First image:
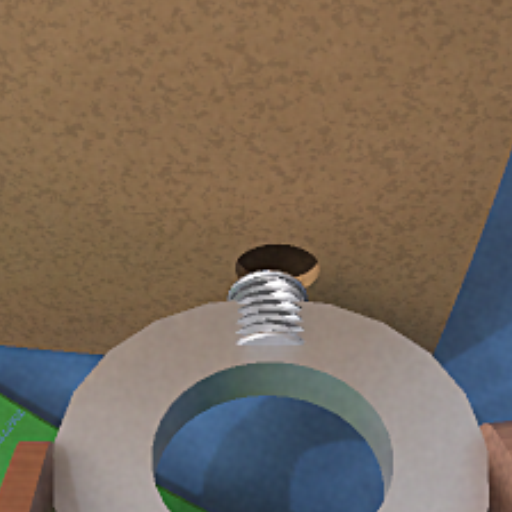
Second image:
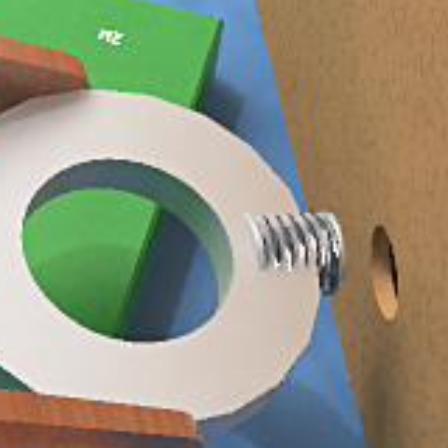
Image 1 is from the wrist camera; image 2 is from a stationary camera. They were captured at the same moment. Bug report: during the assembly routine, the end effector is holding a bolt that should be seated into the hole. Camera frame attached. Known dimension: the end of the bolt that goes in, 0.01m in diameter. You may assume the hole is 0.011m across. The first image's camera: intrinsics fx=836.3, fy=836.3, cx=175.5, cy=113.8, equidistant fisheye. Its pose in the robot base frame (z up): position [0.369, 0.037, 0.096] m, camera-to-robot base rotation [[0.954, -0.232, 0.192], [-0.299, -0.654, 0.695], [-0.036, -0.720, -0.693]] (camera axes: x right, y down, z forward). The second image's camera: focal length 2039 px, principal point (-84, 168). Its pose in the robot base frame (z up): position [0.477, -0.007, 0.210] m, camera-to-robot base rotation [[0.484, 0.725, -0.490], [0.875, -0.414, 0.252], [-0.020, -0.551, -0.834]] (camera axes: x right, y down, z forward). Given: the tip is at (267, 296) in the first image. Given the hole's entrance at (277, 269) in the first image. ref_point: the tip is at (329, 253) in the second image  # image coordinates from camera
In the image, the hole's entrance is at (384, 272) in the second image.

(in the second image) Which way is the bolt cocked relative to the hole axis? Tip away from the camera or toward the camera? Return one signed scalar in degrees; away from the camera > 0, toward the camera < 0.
10

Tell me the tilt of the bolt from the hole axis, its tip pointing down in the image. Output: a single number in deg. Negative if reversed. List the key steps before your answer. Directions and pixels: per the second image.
Tip at (329, 253)
30 mm back along its center line: (75, 264)
If it were straight, that would be at (67, 280)
The difference has a component of 14.5 px up in the image
At about 8.99 px/mm, that's 14.5 / 8.99 = 1.6 mm
Its rear end leans asin(1.6 / 30) = 3° that way, so its tip points down in the image
Answer: 3

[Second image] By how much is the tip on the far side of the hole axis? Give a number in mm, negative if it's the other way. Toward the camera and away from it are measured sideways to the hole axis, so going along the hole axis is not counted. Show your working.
The second image: tip at (329, 253), hole at (384, 272)
The first image: tip at (267, 296), hole at (277, 269)
Let g be the gap along the axis, d the offset away from the second image's camera, and s the offset downward in the second image
s ≈ -2.8 mm
In the second image it looks 5.7 mm out along the axis: 0.97 g + 0.26 d = 5.7
In the first image it looks -1.1 mm across the axis (right is positive): -0.53 d + 0.85 s = -1.1
Solving: g = 6.5 mm, d = -2.4 mm
Answer: -2.4
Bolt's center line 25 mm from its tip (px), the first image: (271, 471)
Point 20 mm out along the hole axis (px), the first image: (273, 408)
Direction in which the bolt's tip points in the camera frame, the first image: [0.06, -0.55, 0.83]
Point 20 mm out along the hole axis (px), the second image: (211, 290)
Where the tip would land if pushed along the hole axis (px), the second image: (386, 247)
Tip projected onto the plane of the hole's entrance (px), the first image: (268, 253)

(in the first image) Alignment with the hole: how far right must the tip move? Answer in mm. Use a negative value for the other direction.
1.2

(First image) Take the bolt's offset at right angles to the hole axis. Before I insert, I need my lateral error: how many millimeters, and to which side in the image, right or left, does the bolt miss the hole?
1.2 mm, left

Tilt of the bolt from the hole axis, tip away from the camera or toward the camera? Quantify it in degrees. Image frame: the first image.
Away, 10°

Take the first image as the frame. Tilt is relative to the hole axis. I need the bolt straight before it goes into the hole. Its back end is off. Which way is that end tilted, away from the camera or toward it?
Toward the camera.

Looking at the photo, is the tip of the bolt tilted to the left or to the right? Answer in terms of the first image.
To the left.

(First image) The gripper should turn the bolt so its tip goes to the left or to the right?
So the tip goes to the right.
